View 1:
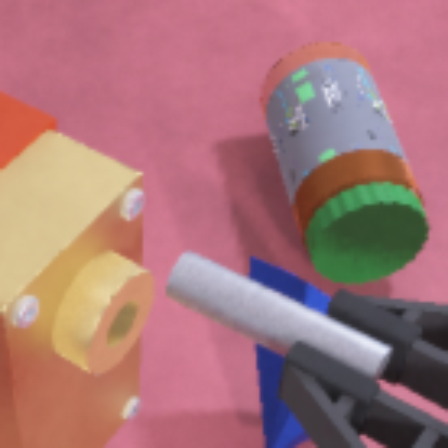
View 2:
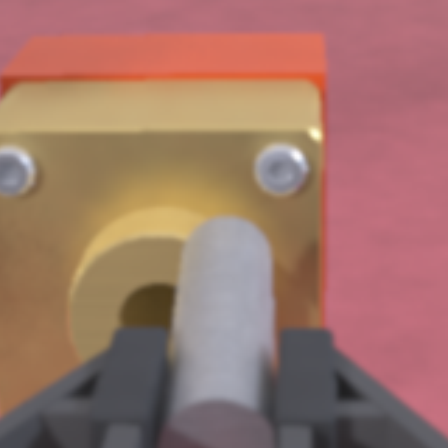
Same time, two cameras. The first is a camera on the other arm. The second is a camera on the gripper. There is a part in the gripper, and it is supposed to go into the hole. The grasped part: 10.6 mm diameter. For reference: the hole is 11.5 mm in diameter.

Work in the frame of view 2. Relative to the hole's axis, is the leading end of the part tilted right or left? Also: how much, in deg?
2° left
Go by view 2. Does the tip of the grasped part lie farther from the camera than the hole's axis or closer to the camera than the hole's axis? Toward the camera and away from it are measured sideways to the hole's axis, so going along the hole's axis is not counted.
closer
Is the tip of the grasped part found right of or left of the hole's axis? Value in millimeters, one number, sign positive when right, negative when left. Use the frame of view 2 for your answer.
6.6
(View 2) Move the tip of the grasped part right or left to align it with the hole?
left
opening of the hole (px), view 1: [122, 323]
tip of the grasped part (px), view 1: [179, 274]
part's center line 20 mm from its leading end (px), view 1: [264, 316]
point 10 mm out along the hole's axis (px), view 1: [161, 344]
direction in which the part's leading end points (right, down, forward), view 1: [-0.82, -0.45, 0.34]
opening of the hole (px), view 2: [161, 323]
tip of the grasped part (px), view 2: [226, 257]
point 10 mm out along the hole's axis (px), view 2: [154, 358]
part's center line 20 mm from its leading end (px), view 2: [223, 330]
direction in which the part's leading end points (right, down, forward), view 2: [-0.07, -0.37, 0.93]
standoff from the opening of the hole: 7.9 mm
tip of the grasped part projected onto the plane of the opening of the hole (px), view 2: [229, 233]
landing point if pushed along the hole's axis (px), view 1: [147, 258]
